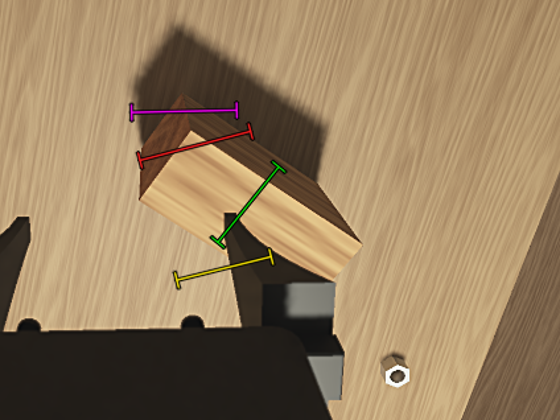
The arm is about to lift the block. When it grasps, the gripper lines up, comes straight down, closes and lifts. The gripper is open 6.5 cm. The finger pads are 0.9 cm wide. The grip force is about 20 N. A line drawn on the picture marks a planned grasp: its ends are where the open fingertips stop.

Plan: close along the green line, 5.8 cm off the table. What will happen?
It's held firmly, and lifts cleanly.
